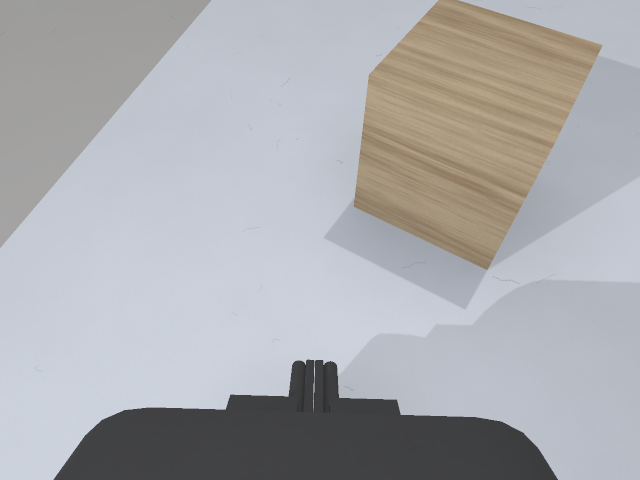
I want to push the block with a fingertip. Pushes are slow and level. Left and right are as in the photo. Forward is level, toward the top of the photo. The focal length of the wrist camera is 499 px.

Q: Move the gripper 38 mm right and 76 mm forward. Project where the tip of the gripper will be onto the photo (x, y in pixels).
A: [423, 179]

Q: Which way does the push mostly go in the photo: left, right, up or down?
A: up

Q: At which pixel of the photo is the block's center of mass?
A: [465, 134]

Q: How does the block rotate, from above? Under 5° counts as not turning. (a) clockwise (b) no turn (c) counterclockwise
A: a

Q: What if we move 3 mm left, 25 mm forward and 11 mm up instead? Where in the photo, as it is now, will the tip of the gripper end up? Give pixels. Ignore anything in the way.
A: [303, 287]

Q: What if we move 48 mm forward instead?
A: [315, 242]
